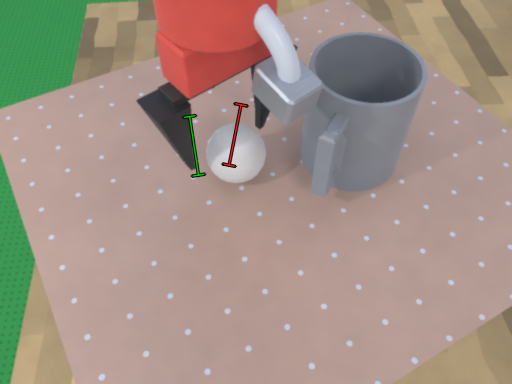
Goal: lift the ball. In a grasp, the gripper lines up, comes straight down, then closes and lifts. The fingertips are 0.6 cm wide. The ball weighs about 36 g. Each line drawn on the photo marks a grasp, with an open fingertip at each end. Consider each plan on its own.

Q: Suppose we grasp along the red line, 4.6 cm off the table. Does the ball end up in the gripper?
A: No.

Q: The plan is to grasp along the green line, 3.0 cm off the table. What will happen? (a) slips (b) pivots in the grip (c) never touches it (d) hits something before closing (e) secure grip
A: c

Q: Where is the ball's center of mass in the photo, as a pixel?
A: (236, 153)
